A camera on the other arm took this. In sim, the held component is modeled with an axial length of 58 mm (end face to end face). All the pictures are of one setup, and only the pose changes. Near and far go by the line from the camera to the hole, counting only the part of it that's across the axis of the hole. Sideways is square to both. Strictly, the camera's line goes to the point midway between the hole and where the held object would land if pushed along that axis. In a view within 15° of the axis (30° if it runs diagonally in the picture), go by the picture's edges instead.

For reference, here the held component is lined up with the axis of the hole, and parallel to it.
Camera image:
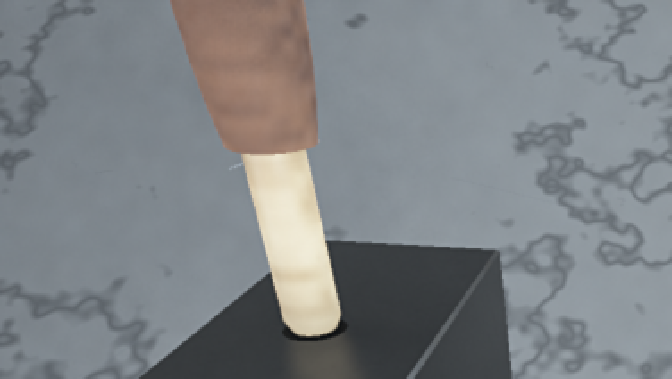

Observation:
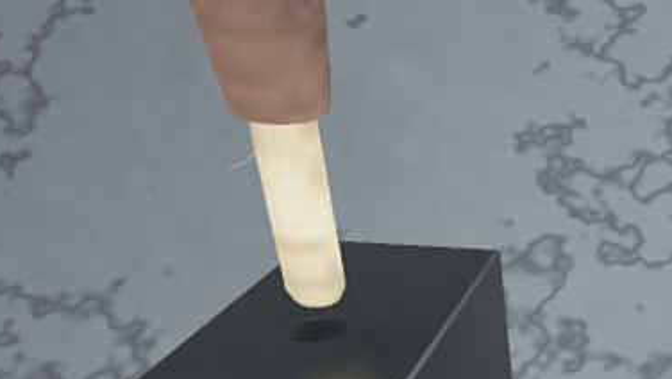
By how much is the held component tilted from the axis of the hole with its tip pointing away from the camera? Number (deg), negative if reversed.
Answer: 7

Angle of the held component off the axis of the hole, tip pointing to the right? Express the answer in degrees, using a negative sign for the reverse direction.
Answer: -1

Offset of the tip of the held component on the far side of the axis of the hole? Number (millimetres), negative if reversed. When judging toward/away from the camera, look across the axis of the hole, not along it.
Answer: -1

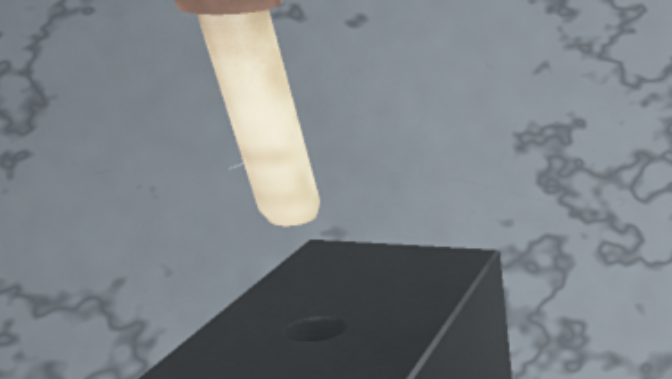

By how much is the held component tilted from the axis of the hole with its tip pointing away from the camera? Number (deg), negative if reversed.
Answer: 4

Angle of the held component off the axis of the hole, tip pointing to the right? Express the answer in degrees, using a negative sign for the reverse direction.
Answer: 3

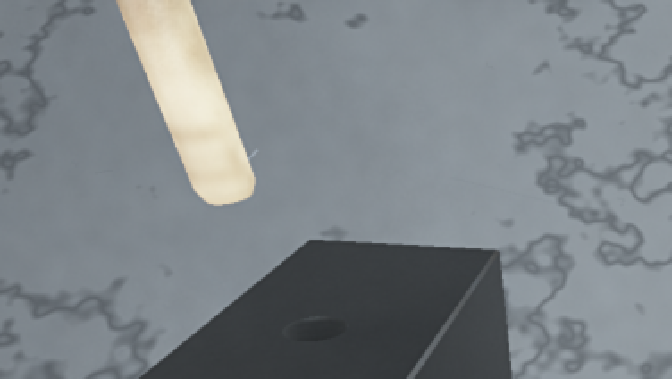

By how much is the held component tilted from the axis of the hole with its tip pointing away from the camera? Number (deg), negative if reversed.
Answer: 1

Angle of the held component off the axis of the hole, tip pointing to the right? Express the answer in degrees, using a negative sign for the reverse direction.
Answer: 6

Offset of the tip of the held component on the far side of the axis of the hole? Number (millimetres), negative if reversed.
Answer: 3

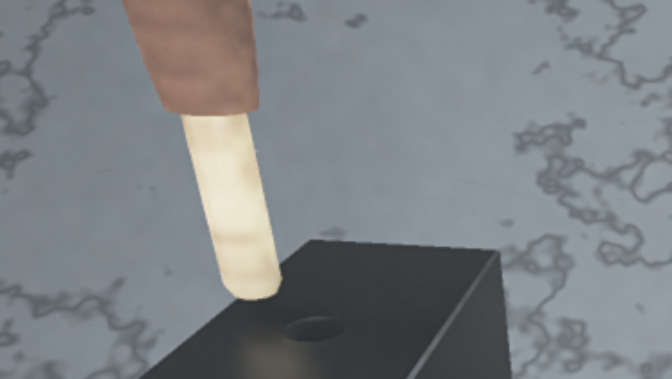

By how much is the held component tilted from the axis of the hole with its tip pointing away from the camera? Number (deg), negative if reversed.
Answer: 1

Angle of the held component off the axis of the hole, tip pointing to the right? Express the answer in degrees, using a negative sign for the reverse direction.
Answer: -2

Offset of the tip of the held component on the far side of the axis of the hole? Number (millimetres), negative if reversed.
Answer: 4

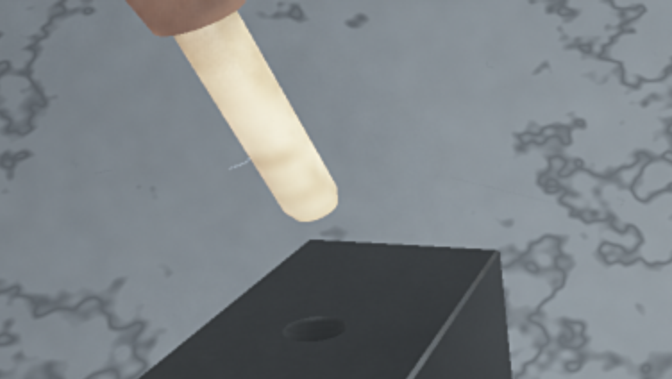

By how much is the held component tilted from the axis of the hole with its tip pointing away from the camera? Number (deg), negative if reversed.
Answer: 8

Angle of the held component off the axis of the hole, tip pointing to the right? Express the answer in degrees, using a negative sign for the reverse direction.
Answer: 18

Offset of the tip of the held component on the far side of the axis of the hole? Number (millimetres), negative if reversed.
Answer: 1

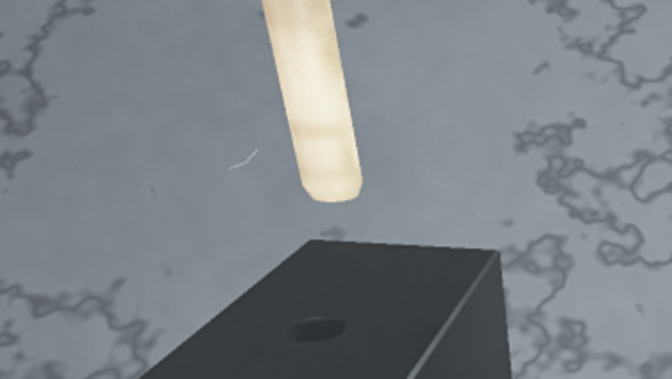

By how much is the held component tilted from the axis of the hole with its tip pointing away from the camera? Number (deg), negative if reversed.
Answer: 0

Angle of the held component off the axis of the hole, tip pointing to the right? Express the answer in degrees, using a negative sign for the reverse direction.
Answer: 0

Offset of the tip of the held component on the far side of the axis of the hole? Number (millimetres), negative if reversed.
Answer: 1
